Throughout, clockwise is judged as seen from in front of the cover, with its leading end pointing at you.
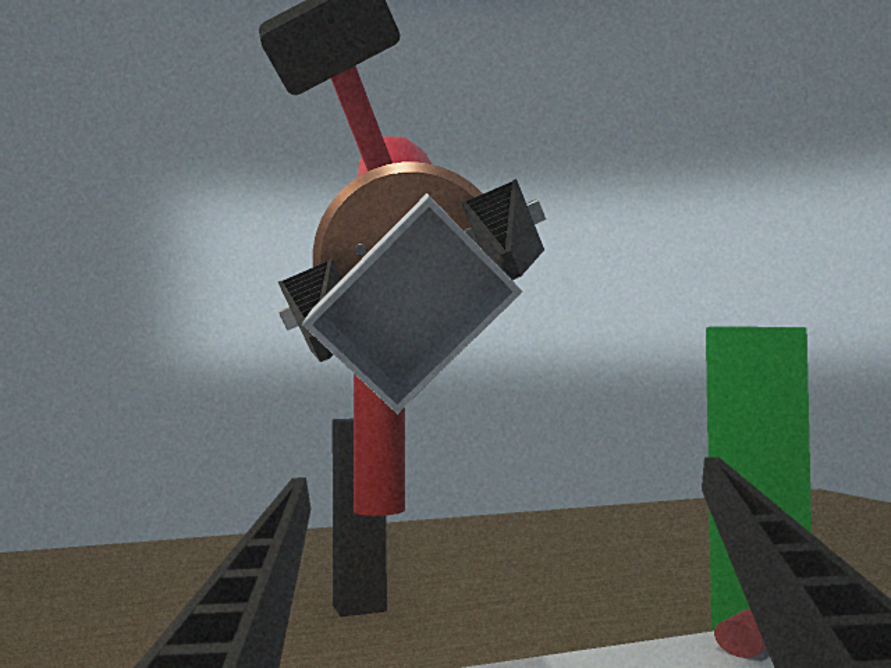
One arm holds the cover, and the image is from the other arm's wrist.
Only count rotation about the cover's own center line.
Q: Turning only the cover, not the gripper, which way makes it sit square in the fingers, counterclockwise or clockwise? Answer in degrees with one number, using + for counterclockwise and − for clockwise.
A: -22

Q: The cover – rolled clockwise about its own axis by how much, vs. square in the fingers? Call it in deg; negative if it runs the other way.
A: -22
